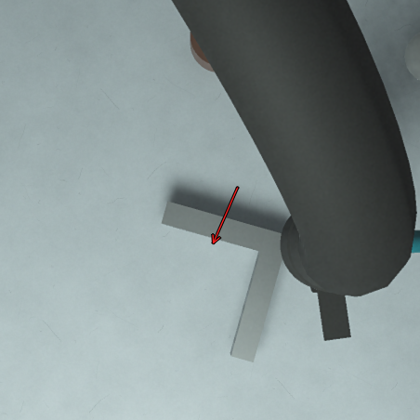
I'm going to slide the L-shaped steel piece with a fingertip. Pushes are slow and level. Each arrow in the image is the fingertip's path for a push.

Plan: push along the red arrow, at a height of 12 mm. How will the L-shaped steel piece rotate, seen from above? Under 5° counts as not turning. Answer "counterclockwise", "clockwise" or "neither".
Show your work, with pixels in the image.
The push goes from (237, 187) to (213, 242).
In the image, it goes mostly down.
The center of mass is at (239, 264).
The push's line passes left of the center of mass.
Pushing down, left of the center of mass, turns it counterclockwise.
Answer: counterclockwise
